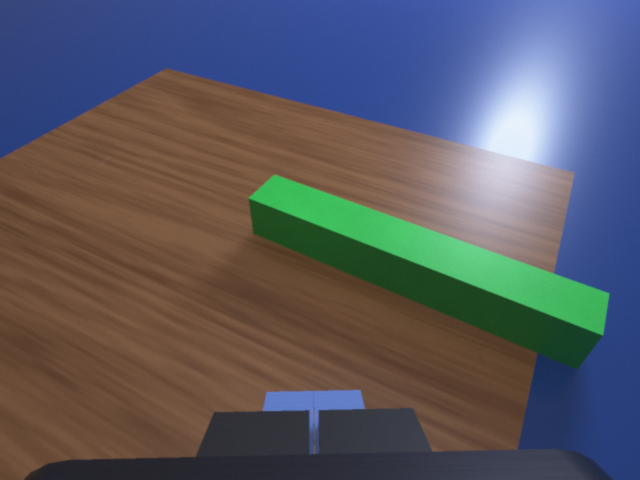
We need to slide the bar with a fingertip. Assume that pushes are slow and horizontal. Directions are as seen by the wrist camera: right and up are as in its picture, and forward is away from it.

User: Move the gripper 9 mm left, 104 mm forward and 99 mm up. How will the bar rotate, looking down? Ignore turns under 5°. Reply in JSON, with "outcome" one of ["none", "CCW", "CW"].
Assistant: {"outcome": "CW"}
